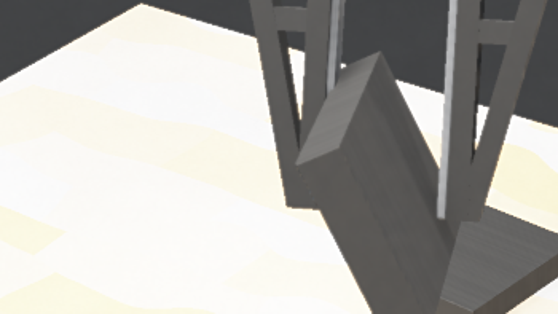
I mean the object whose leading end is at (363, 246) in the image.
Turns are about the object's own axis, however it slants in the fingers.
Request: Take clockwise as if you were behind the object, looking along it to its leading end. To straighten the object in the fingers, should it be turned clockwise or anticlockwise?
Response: Anticlockwise
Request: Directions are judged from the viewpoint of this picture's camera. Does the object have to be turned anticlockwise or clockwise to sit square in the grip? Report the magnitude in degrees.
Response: 28° clockwise
